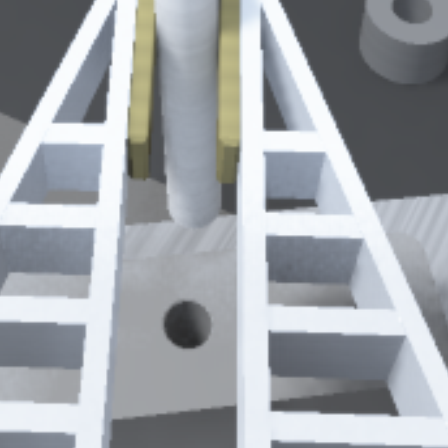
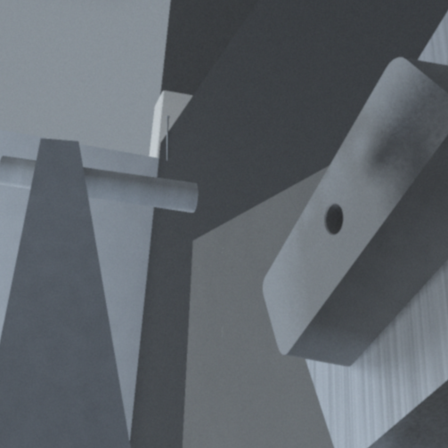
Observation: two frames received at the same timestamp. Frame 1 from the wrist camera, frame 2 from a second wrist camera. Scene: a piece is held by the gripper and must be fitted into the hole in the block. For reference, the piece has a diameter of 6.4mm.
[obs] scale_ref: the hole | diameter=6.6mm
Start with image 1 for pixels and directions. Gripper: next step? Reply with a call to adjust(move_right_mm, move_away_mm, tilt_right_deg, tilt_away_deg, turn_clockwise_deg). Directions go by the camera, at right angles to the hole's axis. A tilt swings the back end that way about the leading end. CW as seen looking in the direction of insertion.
adjust(-0.1, 1.2, 3, 0, 0)
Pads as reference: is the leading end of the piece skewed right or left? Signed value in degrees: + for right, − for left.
3
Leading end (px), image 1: (194, 203)
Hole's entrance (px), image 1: (188, 323)
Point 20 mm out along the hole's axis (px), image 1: (192, 243)
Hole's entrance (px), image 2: (333, 218)
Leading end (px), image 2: (194, 197)
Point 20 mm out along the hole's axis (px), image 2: (242, 202)
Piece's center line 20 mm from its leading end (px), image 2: (103, 184)
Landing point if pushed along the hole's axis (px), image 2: (335, 223)
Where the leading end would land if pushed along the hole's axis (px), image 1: (188, 332)
